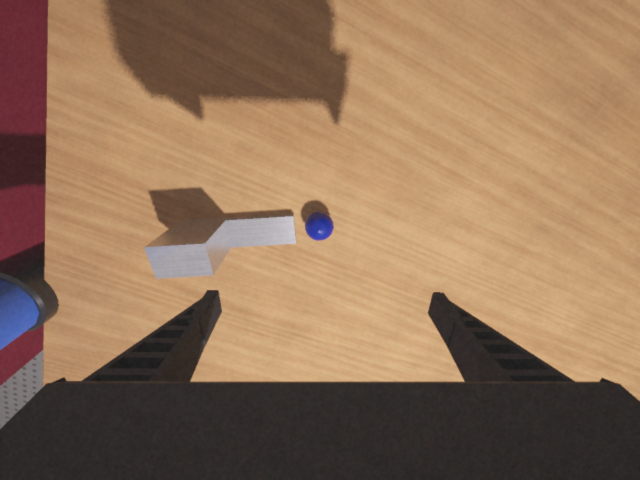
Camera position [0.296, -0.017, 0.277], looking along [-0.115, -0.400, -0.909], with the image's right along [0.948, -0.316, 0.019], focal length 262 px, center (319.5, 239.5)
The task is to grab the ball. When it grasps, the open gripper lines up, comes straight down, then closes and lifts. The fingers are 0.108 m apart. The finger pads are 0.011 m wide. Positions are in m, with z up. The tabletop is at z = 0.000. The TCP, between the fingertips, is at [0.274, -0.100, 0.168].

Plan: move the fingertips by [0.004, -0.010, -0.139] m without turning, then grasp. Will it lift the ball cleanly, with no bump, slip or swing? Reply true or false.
false
